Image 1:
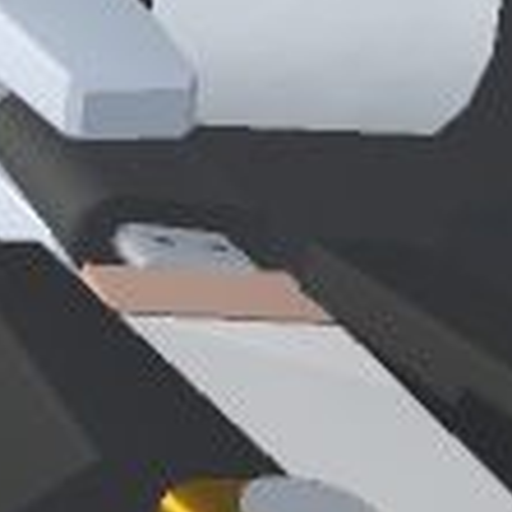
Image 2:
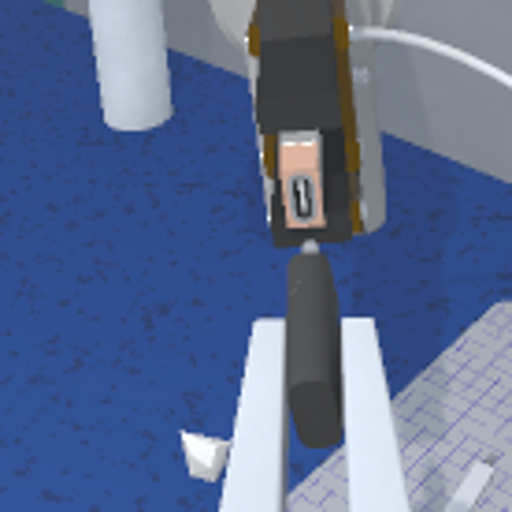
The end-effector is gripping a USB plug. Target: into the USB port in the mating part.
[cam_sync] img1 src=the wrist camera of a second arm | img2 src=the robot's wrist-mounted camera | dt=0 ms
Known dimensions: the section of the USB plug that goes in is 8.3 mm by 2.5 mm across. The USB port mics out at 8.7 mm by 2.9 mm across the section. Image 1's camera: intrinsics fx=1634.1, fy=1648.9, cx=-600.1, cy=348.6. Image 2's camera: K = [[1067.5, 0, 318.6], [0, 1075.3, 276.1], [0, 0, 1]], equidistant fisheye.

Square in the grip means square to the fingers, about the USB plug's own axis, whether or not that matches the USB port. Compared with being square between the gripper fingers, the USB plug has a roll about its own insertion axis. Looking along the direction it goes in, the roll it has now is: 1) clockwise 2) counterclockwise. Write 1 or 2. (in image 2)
2
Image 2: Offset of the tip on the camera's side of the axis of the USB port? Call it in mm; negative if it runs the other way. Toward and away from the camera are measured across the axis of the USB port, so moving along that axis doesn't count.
-5.0
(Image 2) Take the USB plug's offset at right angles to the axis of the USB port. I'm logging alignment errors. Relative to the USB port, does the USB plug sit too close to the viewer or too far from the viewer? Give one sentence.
It sits too far from the viewer.
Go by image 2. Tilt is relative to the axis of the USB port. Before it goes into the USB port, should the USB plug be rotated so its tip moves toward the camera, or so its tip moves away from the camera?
It should be rotated so its tip moves toward the camera.
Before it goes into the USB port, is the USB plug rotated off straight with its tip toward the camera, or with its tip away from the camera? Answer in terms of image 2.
It's rotated with its tip away from the camera.
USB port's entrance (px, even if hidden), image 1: (175, 316)
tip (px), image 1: (202, 277)
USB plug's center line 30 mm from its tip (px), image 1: (85, 152)
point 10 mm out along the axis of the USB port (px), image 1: (133, 263)
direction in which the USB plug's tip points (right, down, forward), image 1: [-0.11, 0.40, -0.91]
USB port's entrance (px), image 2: (302, 198)
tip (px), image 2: (313, 260)
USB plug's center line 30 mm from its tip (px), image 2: (315, 380)
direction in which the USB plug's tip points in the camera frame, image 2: [-0.01, -0.59, 0.81]
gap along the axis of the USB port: 11.2 mm
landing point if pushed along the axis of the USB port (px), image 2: (312, 221)
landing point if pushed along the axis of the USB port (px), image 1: (255, 338)
